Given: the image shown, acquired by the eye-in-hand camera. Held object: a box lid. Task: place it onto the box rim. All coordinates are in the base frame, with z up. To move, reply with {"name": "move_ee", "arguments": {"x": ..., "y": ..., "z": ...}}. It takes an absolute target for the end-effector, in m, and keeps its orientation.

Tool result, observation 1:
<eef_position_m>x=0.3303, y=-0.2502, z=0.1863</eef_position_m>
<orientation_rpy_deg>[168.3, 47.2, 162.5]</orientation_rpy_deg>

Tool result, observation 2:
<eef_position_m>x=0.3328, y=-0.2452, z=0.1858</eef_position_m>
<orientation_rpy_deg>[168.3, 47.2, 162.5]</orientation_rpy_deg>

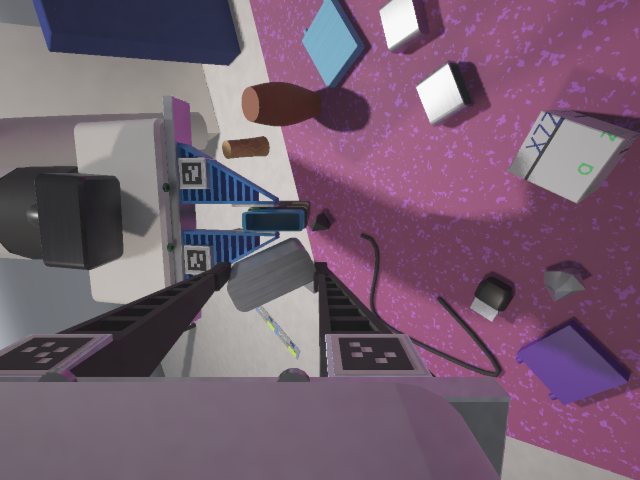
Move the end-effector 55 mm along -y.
{"name": "move_ee", "arguments": {"x": 0.3328, "y": -0.3002, "z": 0.1858}}
